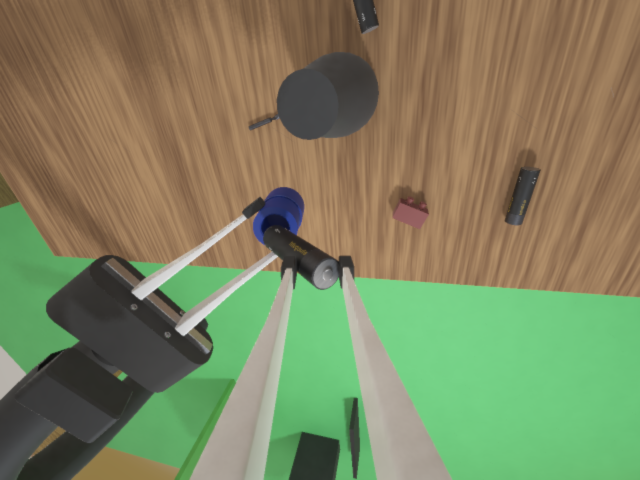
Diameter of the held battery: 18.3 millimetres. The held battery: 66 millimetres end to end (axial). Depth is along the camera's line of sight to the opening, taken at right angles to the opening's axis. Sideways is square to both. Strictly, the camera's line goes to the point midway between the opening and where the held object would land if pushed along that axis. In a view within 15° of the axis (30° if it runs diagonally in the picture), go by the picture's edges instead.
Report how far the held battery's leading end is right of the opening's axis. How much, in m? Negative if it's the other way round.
+0.0024
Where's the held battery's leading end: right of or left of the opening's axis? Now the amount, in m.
0.0024 m right
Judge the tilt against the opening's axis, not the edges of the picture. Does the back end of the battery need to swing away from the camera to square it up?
Yes
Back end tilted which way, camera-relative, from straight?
Toward the camera.
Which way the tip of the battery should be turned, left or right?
It should be turned to the right.
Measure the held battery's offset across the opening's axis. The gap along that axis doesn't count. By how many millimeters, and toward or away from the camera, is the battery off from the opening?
2.1 mm away from the camera.
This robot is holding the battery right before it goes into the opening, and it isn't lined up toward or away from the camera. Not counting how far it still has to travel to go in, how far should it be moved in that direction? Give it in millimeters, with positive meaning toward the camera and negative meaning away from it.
+2.1 mm
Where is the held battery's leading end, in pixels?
[275, 237]
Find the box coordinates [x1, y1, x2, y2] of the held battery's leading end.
[262, 224, 286, 249]
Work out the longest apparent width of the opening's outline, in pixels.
29
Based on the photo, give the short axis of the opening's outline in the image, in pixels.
26
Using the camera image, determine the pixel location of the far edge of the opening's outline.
[270, 240]
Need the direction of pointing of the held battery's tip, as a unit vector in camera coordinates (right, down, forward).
[-0.54, -0.30, 0.78]
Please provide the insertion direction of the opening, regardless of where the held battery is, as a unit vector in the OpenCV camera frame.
[0.01, -0.40, 0.91]
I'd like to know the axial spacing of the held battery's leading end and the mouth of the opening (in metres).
0.0097
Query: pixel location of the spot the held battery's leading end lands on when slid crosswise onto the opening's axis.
[273, 233]
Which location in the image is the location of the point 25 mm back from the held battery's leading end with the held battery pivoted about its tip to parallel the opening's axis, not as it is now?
[268, 253]
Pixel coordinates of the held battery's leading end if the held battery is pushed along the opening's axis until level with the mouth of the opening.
[277, 232]
